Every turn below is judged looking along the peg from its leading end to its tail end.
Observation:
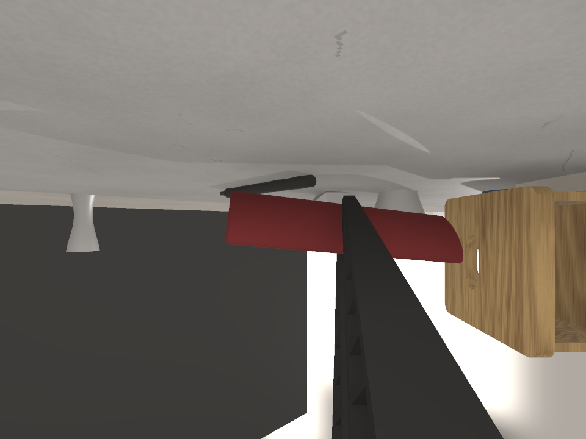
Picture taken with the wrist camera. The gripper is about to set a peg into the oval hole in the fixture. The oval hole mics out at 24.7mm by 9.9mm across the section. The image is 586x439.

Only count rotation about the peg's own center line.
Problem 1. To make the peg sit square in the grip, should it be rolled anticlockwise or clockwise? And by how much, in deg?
0°
